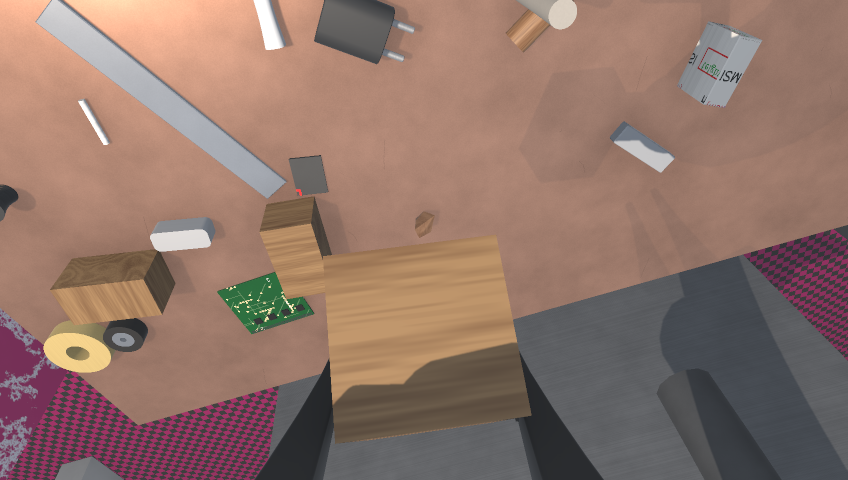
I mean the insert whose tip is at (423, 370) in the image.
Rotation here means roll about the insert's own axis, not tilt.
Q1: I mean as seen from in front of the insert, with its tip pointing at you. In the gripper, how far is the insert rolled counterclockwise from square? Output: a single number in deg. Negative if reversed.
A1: -7

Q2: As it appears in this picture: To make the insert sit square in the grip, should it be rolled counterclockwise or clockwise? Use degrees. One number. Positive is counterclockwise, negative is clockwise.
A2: -7
